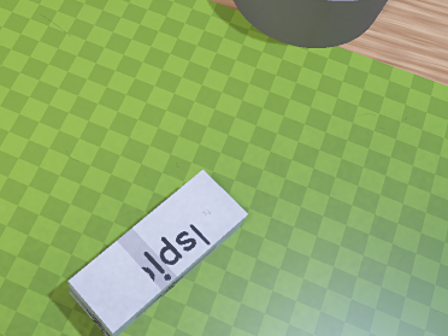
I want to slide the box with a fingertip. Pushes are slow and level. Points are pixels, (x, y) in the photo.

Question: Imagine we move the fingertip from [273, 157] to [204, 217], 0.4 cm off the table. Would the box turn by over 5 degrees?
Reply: No.
